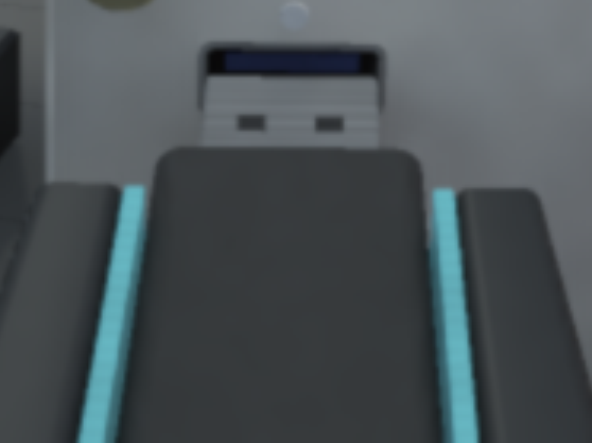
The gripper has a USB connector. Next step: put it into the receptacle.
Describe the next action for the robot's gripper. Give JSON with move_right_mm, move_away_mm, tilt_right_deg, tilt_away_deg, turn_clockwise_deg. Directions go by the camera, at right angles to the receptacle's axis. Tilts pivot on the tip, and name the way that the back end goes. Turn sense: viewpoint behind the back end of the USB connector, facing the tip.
{"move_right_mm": 0.0, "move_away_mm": 0.0, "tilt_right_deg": 0, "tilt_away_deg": 0, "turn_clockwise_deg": 0}
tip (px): (291, 103)
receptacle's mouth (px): (291, 79)
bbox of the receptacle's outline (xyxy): [204, 47, 380, 111]
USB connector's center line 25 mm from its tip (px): (282, 356)
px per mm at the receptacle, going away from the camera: 12.2
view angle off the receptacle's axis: 33°
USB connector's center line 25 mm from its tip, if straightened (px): (281, 355)
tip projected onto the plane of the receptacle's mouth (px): (291, 79)
